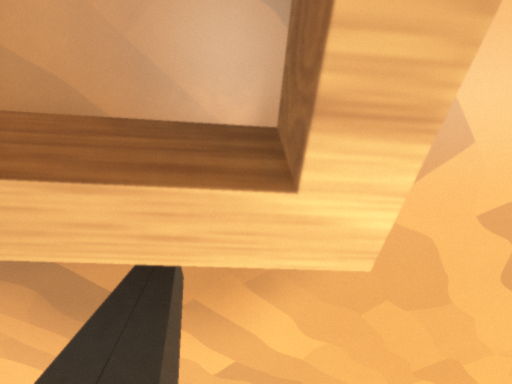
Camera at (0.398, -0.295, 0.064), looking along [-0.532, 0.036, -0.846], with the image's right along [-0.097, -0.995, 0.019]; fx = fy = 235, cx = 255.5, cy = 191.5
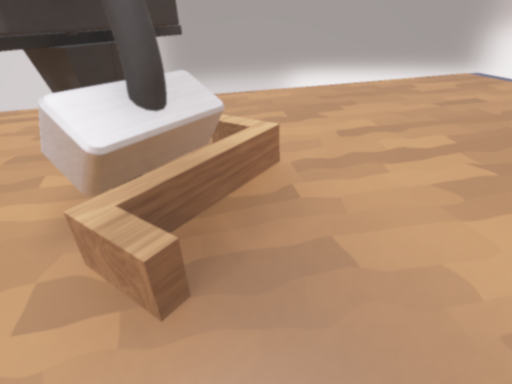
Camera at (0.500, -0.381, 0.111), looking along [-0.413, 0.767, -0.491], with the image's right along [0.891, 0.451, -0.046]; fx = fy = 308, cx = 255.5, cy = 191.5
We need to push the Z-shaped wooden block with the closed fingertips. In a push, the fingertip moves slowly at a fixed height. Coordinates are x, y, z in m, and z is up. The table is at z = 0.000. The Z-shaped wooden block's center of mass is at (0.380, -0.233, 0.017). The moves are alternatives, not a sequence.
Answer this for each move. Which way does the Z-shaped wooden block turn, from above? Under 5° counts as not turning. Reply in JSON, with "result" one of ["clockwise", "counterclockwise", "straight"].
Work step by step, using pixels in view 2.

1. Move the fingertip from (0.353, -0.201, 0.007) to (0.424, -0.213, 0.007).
Center of mass: (203, 179)
Path: (200, 167) to (274, 190)
Looking along the push, its line passes 0.027 m left of the center of mass.
Pushing on the left turns it clockwise.
Answer: {"result": "clockwise"}

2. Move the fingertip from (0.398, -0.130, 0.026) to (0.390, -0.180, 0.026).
Center of mass: (203, 179)
Path: (284, 125) to (250, 142)
Looking along the push, its line passes 0.001 m left of the center of mass.
That leaves almost no lever to turn it.
Answer: {"result": "straight"}

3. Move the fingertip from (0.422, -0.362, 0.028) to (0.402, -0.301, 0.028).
Center of mass: (203, 179)
Path: (51, 362) to (153, 227)
The line of the push goes through the center of mass.
That leaves almost no lever to turn it.
Answer: {"result": "straight"}

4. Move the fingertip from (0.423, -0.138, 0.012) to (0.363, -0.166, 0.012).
Center of mass: (203, 179)
Path: (308, 146) to (232, 148)
Looking along the push, its line passes 0.068 m right of the center of mass.
Pushing on the right turns it counterclockwise.
Answer: {"result": "counterclockwise"}

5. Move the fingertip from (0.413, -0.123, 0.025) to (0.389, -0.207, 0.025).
Center of mass: (203, 179)
Path: (303, 125) to (232, 156)
Looking along the push, its line passes 0.001 m left of the center of mass.
That leaves almost no lever to turn it.
Answer: {"result": "straight"}

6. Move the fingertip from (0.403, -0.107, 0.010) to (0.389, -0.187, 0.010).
Center of mass: (203, 179)
Path: (298, 134) to (247, 164)
Looking along the push, its line passes 0.002 m left of the center of mass.
That leaves almost no lever to turn it.
Answer: {"result": "straight"}
